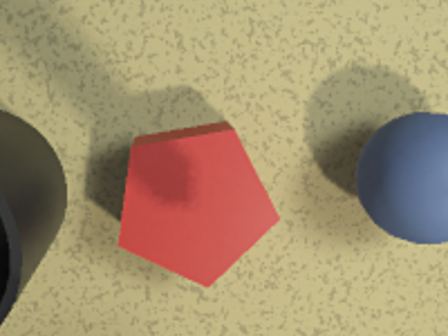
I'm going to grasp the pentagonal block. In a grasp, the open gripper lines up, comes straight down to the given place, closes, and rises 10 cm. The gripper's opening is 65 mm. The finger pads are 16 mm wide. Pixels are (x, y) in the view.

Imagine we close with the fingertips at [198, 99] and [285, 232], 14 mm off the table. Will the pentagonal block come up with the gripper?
Yes.
